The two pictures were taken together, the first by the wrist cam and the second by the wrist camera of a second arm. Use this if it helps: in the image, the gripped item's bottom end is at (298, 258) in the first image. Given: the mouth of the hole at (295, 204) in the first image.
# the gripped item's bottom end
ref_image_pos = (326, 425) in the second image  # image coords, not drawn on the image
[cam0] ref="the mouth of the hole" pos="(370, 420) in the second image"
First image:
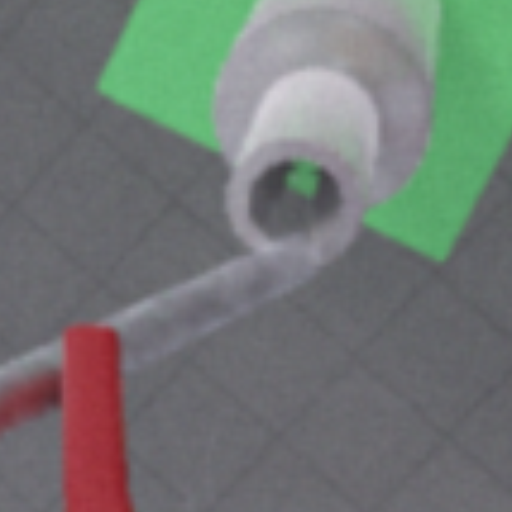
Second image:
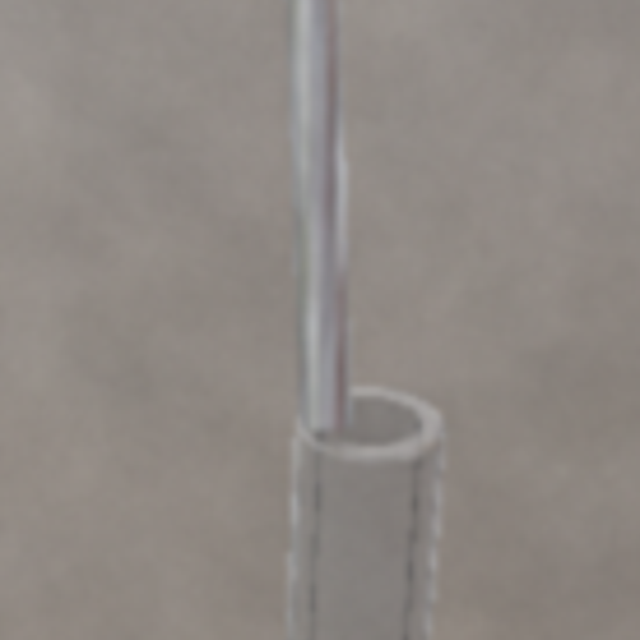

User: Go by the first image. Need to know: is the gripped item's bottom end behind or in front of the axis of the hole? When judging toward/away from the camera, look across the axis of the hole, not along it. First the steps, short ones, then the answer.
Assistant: The first image: tip at (298, 258), hole at (295, 204)
The second image: tip at (326, 425), hole at (370, 420)
Let g be the gap along the axis, d the offset away from the first image's camera, and s the offset to the right in the first image
s ≈ 1.5 mm
In the first image it looks 4.6 mm out along the axis: 0.27 g + 0.96 d - 0.01 s = 4.6
In the second image it looks -0.6 mm out along the axis: 0.87 g - 0.18 d - 0.47 s = -0.6
Solving: g = 1.1 mm, d = 4.5 mm
Answer: Behind

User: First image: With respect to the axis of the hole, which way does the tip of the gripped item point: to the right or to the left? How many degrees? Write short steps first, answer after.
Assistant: Tip at (298, 258)
50 mm back along its center line: (51, 377)
If it were straight, that would be at (244, 466)
The difference has a component of 210.6 px to the left
At about 14.65 px/mm, that's 210.6 / 14.65 = 14.4 mm
Its back end leans asin(14.4 / 50) = 17° that way, so its tip points to the right
Answer: Right, 17 deg

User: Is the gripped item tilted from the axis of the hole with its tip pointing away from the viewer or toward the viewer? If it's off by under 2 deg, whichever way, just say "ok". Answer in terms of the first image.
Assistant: ok

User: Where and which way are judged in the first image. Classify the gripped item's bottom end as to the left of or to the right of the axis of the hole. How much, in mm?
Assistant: Right, 1.5 mm
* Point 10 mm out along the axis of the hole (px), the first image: (286, 234)
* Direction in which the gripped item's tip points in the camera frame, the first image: [0.48, -0.03, 0.88]
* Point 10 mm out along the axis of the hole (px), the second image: (376, 316)
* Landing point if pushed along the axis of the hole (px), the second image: (325, 436)
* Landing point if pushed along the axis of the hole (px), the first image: (299, 254)
